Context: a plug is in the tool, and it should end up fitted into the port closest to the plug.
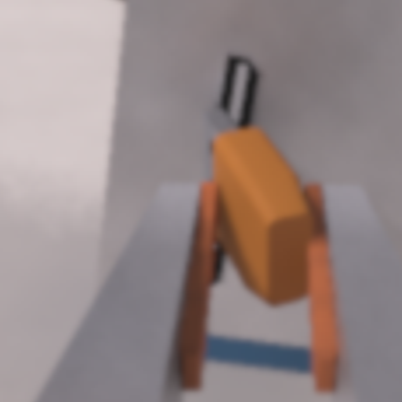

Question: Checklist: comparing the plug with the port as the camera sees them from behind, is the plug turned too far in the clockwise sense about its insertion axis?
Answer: No

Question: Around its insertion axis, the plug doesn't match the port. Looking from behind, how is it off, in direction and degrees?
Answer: Counter-clockwise by 9°

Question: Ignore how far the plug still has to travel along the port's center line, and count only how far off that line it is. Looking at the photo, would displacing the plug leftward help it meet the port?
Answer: No

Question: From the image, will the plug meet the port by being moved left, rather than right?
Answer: No

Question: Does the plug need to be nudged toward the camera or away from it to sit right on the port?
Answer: Toward it

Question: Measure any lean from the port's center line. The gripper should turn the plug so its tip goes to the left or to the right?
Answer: So the tip goes to the right.

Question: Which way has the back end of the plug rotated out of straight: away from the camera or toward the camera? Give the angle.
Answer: Toward the camera, 3°
